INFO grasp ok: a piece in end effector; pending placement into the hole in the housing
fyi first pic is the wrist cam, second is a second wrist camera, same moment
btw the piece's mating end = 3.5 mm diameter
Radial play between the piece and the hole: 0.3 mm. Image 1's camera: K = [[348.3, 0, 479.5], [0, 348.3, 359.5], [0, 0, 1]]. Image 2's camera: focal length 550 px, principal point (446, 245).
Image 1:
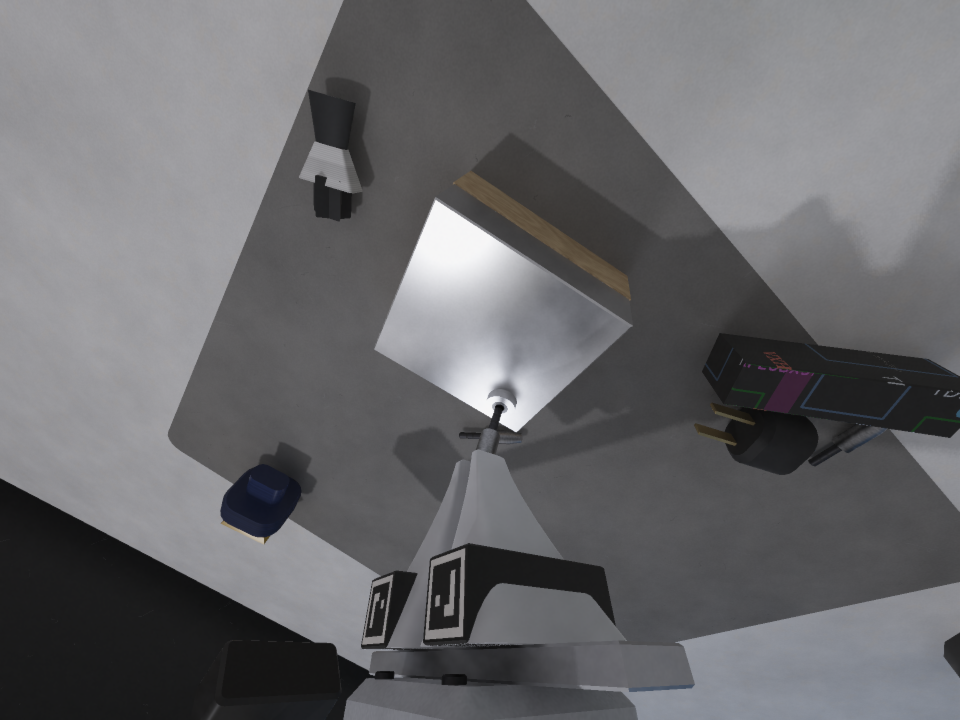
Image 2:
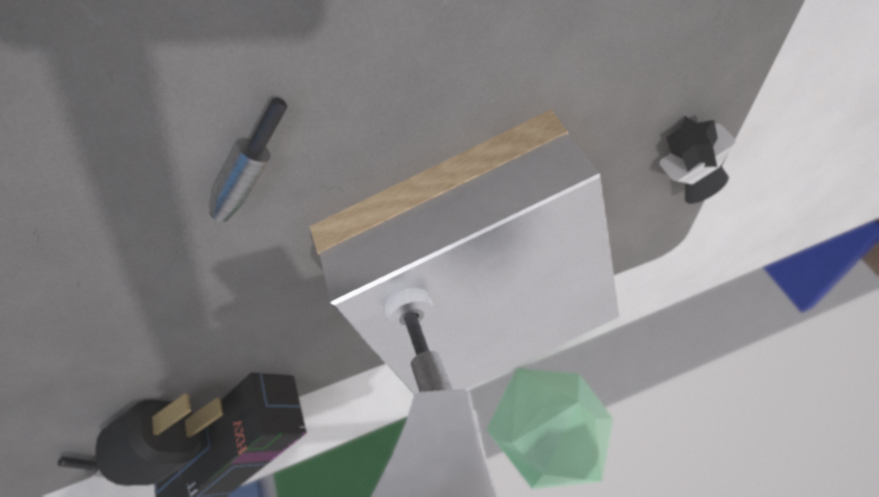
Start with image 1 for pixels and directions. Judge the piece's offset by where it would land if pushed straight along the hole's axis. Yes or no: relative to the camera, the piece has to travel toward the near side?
Yes
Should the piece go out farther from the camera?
No
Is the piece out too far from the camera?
Yes
